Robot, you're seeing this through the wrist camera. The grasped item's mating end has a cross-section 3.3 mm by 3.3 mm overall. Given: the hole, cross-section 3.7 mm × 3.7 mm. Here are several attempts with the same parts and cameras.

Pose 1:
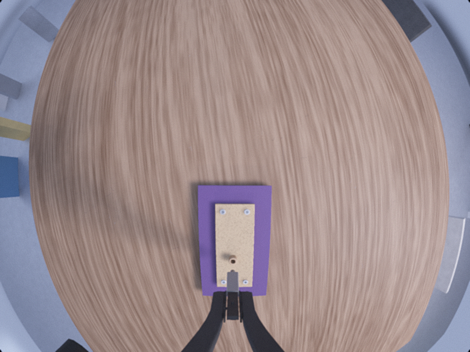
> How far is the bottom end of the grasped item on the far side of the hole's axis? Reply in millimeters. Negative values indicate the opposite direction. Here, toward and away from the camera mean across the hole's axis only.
4

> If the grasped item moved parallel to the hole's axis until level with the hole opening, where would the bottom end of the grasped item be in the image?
(232, 266)

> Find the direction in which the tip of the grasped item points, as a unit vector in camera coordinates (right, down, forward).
[-0.01, 0.02, 1.00]

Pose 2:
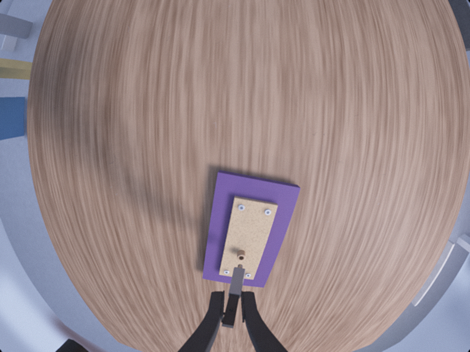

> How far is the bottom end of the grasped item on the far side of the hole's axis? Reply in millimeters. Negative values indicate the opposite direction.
1

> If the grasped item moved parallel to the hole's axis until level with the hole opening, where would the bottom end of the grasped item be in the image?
(240, 259)

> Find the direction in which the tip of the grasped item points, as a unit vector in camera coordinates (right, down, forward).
[0.15, -0.23, 0.96]

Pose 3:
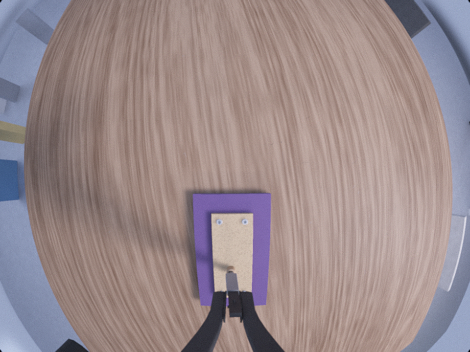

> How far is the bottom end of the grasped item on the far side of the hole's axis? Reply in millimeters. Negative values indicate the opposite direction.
0

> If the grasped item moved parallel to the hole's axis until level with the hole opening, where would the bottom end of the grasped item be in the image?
(230, 273)

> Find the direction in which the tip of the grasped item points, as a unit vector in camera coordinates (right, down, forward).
[-0.06, 0.09, 0.99]

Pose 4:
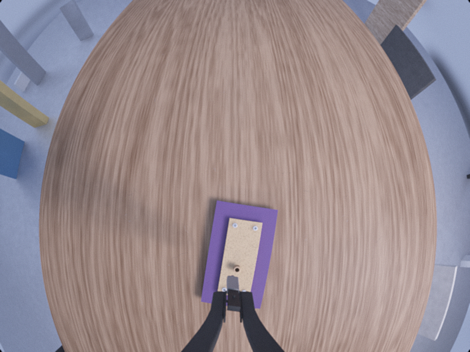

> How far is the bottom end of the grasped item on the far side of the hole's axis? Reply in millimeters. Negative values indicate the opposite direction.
-1

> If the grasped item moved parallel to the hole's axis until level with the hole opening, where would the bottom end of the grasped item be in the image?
(231, 269)

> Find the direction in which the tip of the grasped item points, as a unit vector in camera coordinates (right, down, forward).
[-0.03, 0.23, 0.97]

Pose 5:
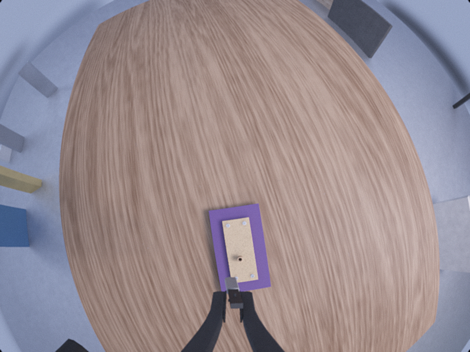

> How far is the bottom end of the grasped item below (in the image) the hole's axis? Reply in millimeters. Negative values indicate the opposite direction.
1

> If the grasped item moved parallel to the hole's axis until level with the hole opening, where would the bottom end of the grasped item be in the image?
(232, 260)

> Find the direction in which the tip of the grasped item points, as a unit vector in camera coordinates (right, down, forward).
[-0.09, 0.28, 0.96]

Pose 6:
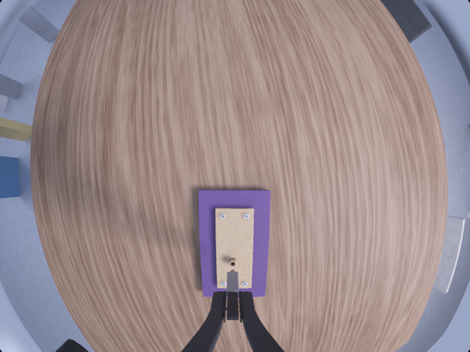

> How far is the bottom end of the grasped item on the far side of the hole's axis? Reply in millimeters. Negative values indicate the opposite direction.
0

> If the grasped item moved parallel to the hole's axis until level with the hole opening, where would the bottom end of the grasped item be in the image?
(232, 264)

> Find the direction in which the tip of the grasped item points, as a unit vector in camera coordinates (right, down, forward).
[-0.01, 0.01, 1.00]

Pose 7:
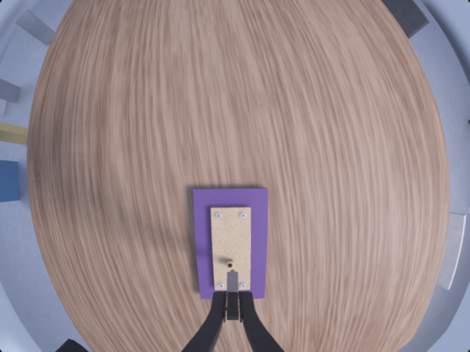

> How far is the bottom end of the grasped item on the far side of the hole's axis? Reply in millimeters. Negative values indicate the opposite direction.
2

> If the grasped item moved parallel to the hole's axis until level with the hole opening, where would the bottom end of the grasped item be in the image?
(232, 267)

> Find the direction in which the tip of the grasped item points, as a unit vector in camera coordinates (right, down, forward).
[-0.01, 0.01, 1.00]
